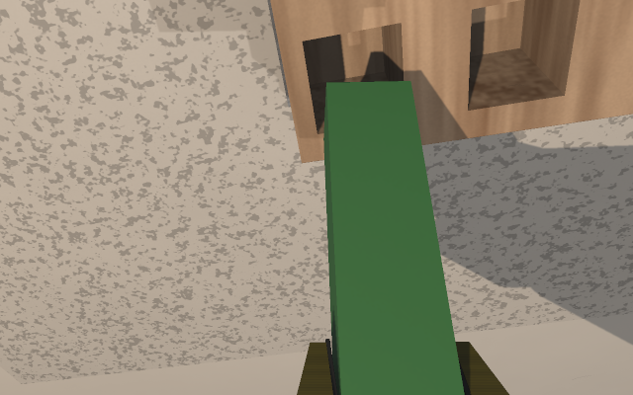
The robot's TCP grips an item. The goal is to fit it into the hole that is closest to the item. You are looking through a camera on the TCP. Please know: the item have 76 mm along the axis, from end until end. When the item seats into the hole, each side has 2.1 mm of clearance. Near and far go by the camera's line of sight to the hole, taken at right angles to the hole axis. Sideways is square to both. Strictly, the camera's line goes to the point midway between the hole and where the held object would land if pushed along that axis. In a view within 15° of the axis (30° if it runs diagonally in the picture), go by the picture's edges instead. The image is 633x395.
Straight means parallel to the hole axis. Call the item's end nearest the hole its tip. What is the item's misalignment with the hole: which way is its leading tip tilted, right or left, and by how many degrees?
Right, 10 degrees
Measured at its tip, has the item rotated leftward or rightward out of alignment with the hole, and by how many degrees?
Rightward, 10°
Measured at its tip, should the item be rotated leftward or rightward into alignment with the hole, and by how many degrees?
Leftward, 10°
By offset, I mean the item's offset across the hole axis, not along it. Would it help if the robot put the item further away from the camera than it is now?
No
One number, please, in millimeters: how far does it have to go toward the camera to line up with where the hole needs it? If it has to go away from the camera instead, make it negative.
+6 mm
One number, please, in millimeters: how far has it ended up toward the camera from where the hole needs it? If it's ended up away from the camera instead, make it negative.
-6 mm
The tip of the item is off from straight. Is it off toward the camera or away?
toward
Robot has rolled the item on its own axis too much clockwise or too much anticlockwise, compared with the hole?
clockwise
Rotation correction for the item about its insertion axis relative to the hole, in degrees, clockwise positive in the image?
-7
